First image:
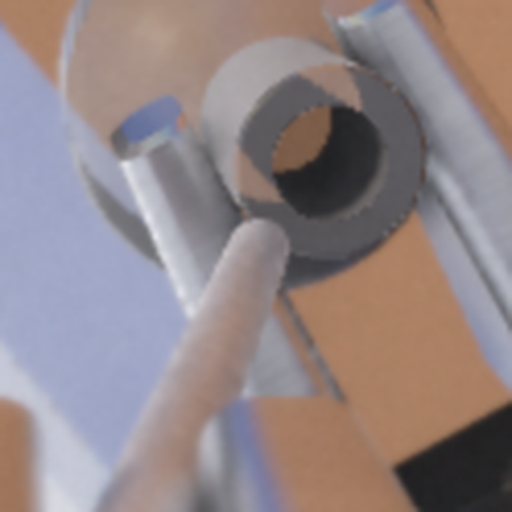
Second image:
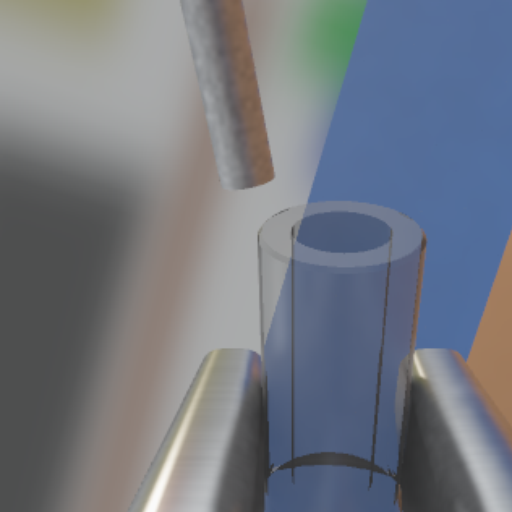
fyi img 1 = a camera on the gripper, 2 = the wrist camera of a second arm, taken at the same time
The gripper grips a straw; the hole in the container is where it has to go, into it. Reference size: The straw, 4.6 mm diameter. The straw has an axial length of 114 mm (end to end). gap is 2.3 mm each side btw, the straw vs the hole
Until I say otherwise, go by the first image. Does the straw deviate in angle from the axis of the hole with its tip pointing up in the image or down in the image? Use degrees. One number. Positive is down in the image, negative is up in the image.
-1

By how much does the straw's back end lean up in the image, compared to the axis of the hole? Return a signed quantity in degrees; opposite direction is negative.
-1

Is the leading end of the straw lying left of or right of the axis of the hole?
left

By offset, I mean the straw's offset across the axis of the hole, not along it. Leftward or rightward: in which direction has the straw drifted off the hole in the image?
Leftward

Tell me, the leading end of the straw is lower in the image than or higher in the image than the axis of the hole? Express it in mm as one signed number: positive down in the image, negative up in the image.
5.9

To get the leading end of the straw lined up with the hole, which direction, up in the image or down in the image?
up

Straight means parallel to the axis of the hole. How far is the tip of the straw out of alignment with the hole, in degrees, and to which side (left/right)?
11 degrees, right

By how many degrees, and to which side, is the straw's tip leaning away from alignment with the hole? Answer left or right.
11 degrees, right
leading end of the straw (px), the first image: (259,248)
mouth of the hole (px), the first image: (330,163)
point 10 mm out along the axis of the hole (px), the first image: (351,181)
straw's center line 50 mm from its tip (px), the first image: (186,424)
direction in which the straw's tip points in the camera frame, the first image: [0.19, -0.30, 0.93]
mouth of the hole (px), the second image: (341,231)
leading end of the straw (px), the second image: (248,181)
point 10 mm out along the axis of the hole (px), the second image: (346,118)
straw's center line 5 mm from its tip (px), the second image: (235,120)
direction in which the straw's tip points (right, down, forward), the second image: [0.17, 0.85, 0.50]
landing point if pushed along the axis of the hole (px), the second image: (250,240)
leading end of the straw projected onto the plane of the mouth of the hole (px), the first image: (251,237)

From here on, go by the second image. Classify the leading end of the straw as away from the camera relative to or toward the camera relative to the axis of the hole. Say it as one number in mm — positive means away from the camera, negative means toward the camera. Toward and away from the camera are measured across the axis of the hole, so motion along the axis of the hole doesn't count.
-1.9

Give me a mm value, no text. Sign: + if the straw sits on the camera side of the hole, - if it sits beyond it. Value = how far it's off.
1.9
